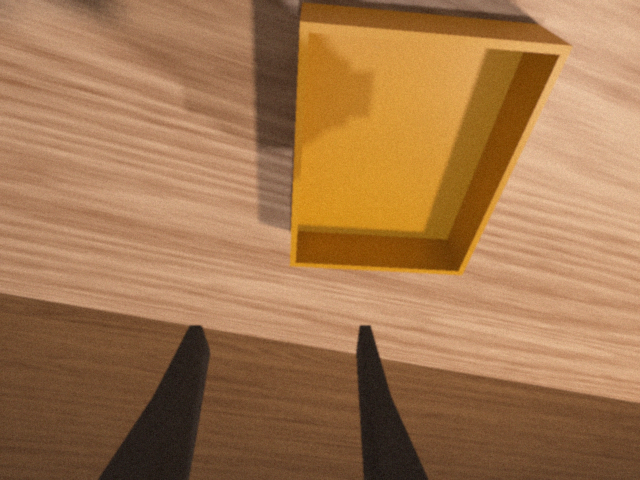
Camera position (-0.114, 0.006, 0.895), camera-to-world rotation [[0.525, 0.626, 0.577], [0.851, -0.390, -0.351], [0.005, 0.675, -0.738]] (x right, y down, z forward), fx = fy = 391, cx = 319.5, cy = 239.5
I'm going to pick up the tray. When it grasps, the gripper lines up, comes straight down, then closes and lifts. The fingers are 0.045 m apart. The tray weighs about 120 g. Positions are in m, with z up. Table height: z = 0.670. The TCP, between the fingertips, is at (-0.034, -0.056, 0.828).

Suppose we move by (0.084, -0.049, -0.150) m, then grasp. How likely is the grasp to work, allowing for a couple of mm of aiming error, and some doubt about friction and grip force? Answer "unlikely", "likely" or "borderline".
unlikely

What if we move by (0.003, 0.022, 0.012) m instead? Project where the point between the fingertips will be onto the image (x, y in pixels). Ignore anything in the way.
(354, 357)

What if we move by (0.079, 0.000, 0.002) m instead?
(393, 434)
